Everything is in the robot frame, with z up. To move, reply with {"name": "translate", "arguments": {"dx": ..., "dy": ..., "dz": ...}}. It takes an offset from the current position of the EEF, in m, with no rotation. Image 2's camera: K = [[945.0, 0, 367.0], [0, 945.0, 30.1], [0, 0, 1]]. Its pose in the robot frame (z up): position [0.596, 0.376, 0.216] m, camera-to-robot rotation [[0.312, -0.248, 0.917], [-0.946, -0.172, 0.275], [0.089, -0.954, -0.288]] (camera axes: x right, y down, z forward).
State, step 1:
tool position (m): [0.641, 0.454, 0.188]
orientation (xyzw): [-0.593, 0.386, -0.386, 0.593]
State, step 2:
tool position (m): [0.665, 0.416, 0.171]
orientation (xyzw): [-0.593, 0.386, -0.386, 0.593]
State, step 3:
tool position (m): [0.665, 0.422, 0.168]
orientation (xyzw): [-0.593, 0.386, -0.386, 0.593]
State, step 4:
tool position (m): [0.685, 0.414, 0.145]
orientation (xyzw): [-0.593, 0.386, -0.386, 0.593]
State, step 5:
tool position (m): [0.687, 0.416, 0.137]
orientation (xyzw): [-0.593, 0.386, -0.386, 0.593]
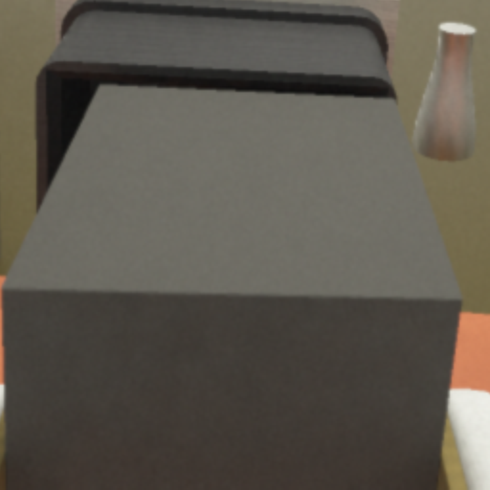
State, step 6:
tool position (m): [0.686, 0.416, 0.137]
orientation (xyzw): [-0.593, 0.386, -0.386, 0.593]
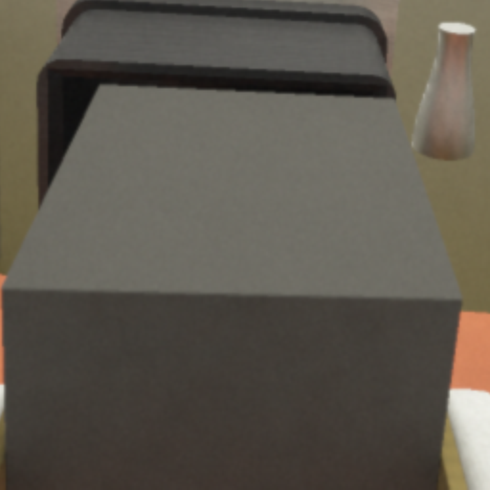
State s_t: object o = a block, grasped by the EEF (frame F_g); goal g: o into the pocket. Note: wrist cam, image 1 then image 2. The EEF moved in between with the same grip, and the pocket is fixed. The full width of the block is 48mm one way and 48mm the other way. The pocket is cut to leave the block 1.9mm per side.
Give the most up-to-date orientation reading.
[-0.593, 0.386, -0.386, 0.593]
